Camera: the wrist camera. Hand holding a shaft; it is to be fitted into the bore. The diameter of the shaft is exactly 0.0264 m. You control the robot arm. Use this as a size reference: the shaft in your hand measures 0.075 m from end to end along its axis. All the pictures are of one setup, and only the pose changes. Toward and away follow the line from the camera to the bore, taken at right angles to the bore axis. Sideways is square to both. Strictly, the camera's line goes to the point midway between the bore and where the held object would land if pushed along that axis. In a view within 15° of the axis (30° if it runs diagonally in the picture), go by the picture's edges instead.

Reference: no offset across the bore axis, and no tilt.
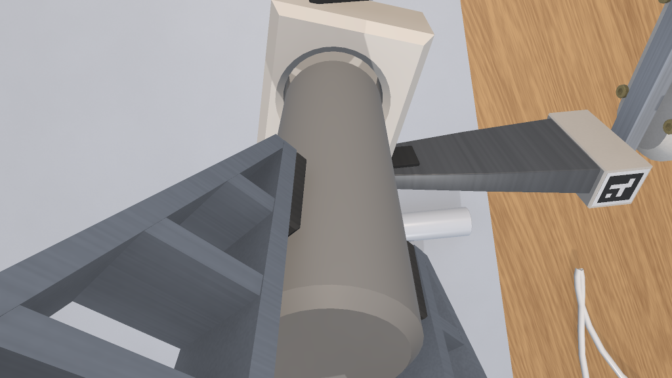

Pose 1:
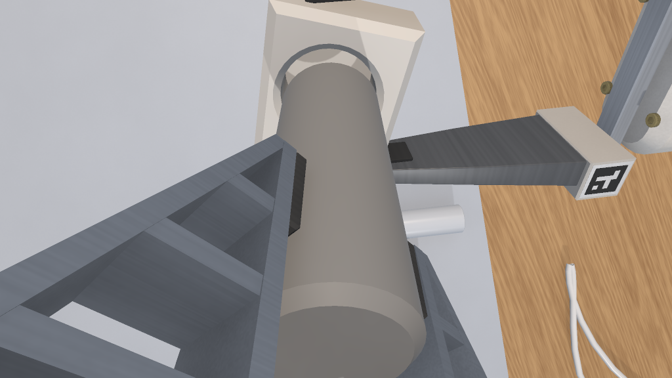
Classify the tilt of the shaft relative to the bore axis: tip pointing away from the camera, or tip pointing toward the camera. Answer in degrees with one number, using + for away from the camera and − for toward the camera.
0
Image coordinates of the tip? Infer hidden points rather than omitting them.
(330, 105)
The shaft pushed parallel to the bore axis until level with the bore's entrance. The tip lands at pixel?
(330, 98)
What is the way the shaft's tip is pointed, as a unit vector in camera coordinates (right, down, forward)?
[-0.02, -0.62, 0.79]

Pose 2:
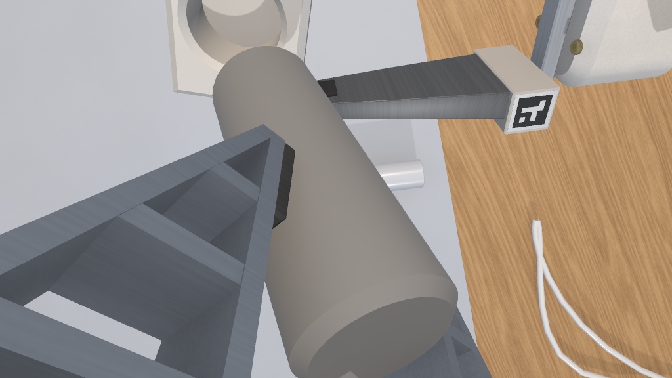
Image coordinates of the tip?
(263, 91)
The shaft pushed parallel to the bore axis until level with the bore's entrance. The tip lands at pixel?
(274, 55)
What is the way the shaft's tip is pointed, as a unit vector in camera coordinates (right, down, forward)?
[-0.35, -0.64, 0.68]

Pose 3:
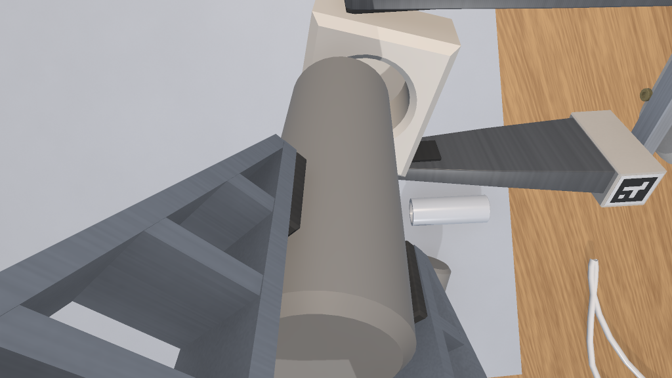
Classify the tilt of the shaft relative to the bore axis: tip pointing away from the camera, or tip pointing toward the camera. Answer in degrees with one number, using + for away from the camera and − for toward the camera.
2
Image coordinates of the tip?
(340, 99)
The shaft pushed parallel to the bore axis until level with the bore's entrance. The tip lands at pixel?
(342, 82)
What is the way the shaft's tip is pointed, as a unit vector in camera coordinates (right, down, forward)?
[0.04, -0.65, 0.76]
